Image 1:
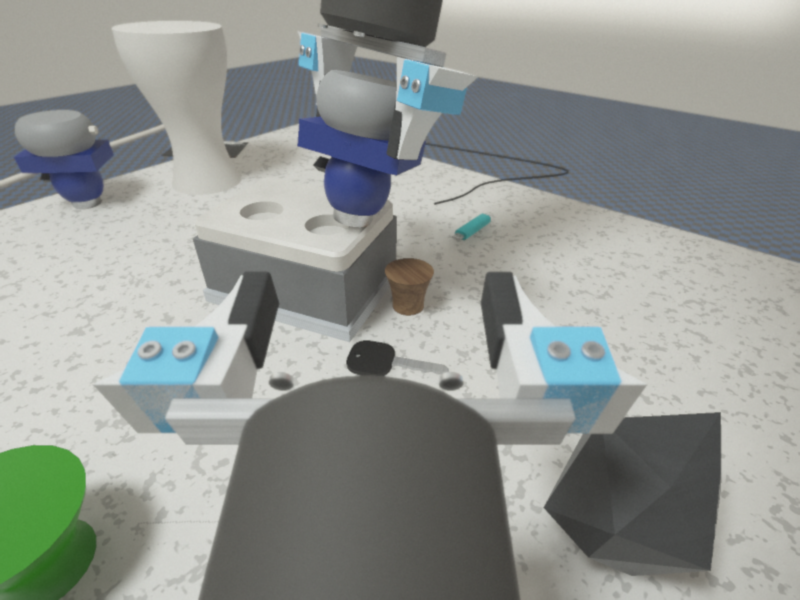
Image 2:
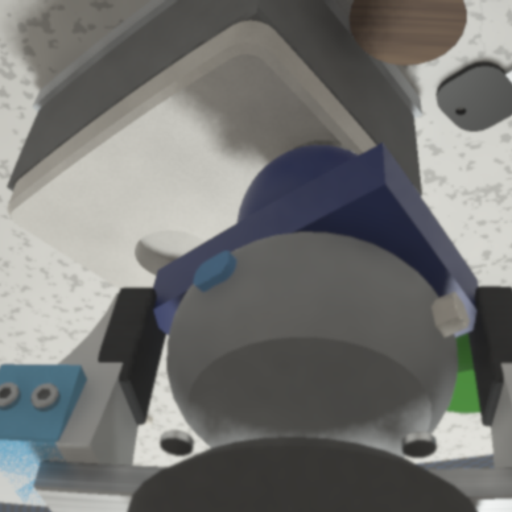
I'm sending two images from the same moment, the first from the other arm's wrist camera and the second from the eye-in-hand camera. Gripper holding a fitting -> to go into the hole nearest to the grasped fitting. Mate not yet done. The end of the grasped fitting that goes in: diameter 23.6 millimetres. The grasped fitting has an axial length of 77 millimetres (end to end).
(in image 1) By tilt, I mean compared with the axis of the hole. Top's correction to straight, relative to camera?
6° toward the camera.

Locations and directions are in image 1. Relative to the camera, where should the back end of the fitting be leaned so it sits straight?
Toward the camera

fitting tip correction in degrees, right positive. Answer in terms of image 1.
11

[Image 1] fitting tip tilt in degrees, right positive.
-11

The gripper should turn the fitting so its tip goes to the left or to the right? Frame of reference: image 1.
So the tip goes to the right.

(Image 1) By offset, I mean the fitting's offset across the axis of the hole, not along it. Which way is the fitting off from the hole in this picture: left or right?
right

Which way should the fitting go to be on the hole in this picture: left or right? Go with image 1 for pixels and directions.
left
